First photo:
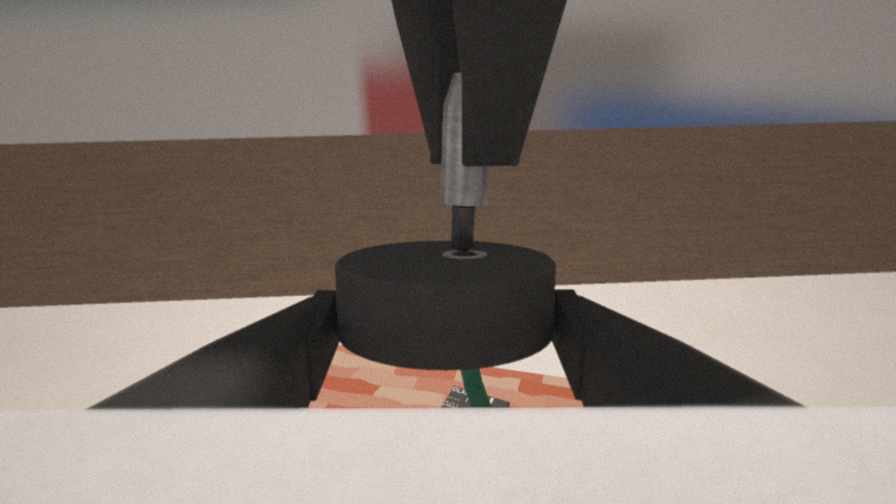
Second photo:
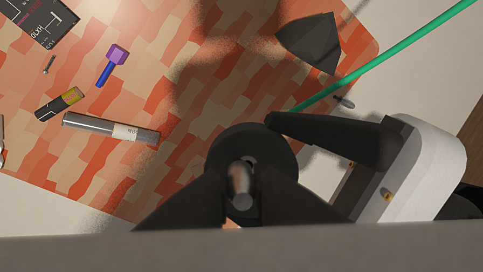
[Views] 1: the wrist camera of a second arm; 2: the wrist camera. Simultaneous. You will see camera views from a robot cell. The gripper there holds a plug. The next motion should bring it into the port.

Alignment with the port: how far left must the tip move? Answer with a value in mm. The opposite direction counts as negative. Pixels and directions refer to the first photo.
-0.5
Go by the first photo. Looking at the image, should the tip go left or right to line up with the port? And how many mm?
0.5 mm right
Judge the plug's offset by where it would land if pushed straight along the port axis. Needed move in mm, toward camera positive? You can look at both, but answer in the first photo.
4.3 mm
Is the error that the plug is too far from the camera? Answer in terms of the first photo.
Yes
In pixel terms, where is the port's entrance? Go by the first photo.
(464, 254)
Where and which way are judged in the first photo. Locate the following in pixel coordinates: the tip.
(462, 249)
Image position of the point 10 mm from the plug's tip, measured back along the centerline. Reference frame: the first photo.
(464, 207)
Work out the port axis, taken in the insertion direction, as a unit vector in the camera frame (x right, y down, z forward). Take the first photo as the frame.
[0.00, 0.98, 0.18]
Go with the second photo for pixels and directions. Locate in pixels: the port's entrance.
(247, 165)
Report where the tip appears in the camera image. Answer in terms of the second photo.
(238, 163)
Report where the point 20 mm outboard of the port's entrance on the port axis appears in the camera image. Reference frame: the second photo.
(248, 183)
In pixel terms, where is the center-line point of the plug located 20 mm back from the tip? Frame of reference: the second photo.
(240, 179)
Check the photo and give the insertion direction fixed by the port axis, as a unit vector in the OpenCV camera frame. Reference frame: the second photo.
[-0.01, -0.28, 0.96]
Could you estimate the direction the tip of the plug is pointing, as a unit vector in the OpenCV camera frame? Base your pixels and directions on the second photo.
[-0.04, -0.25, 0.97]
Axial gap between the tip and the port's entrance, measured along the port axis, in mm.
0.2 mm
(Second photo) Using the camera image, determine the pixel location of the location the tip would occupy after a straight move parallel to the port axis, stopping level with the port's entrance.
(238, 163)
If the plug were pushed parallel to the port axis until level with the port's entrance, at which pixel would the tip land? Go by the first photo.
(462, 250)
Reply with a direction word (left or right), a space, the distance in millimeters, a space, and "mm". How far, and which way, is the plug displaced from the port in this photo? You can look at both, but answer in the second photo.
left 4.0 mm
